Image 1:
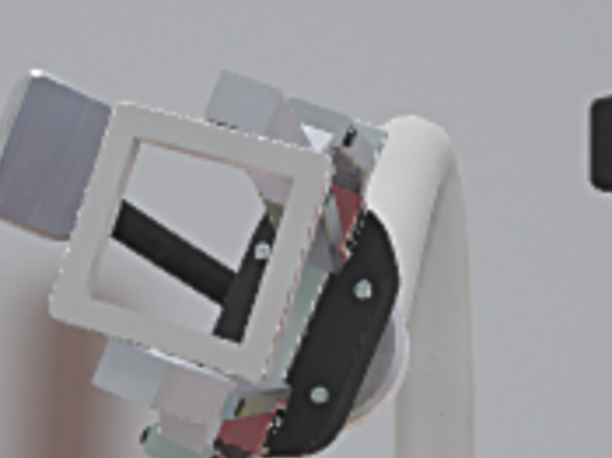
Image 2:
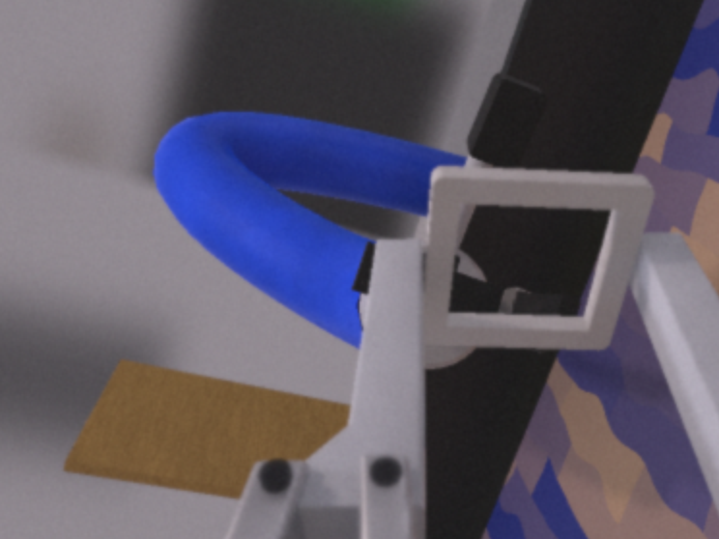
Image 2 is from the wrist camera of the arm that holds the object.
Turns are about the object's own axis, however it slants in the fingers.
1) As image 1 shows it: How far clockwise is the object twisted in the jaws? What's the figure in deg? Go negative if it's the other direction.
-5
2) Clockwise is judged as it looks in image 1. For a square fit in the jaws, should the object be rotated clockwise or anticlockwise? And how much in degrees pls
5 degrees clockwise
